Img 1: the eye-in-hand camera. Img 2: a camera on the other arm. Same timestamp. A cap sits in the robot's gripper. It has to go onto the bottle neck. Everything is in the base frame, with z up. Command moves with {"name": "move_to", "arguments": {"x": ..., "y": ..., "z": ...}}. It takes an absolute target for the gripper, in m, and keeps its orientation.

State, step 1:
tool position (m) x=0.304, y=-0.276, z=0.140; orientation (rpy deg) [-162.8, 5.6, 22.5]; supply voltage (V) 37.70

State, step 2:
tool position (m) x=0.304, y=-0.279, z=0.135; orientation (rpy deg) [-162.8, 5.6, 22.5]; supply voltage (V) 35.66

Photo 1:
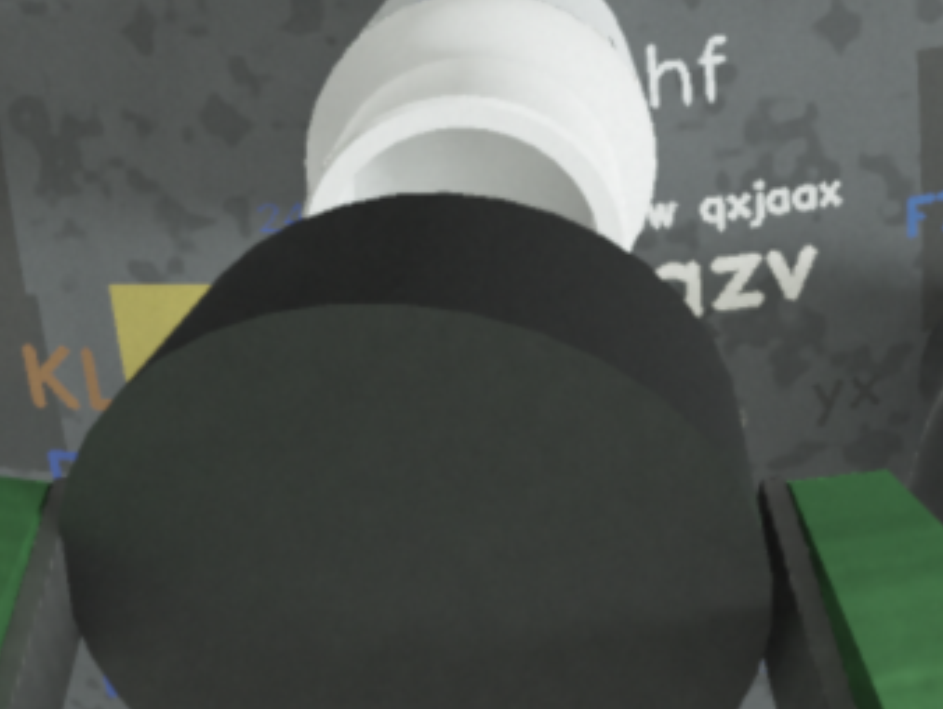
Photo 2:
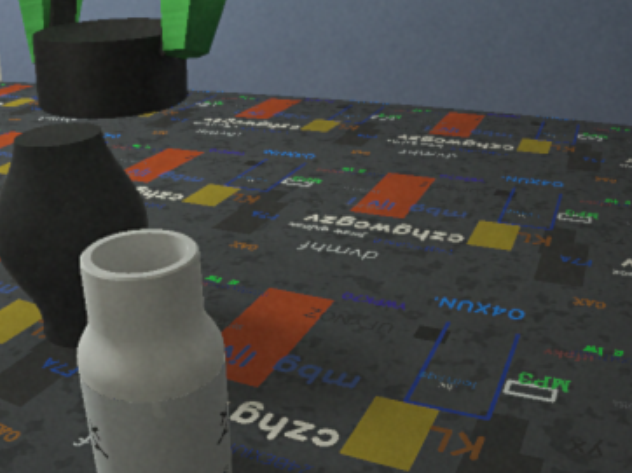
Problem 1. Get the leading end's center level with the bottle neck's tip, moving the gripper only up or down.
{"name": "move_to", "arguments": {"x": 0.304, "y": -0.279, "z": 0.097}}
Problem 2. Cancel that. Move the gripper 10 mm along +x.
{"name": "move_to", "arguments": {"x": 0.314, "y": -0.279, "z": 0.135}}
